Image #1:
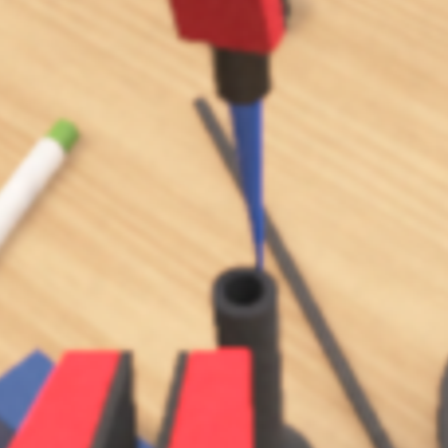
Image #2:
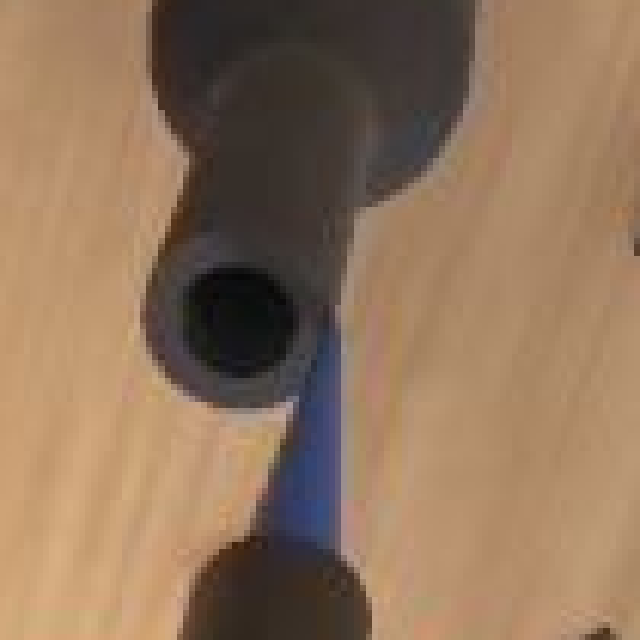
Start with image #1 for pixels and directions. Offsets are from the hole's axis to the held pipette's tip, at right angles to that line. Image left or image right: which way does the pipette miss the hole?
Image right

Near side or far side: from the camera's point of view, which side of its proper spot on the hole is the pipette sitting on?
Far side

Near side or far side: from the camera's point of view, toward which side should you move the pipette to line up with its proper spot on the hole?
Near side
